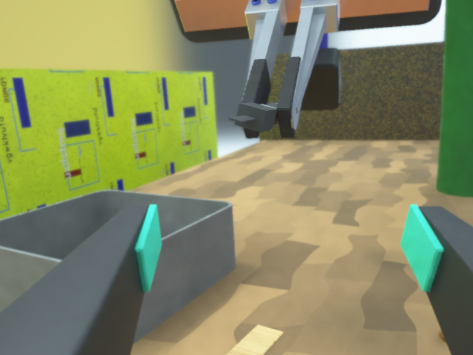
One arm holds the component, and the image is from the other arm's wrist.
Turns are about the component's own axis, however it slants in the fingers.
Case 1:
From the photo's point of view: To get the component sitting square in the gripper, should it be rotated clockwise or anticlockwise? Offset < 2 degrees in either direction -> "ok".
Anticlockwise
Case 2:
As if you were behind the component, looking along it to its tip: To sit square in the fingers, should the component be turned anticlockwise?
No
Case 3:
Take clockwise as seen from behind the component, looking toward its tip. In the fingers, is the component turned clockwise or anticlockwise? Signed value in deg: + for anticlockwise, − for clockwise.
+17
